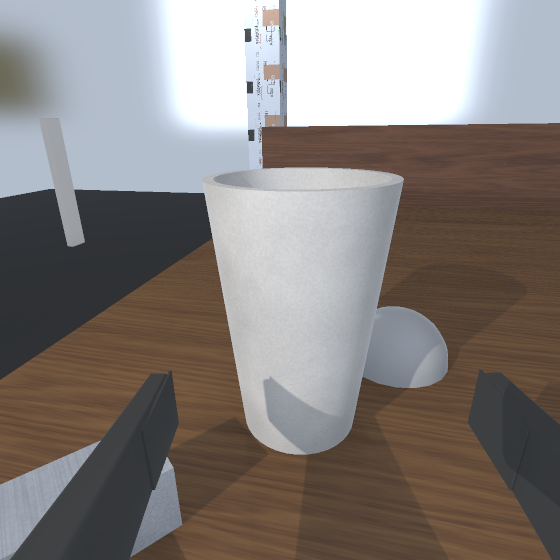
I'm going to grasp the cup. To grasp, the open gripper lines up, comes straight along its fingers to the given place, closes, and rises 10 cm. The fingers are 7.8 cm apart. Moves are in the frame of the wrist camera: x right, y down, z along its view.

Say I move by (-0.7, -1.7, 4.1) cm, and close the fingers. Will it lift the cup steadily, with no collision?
Yes.
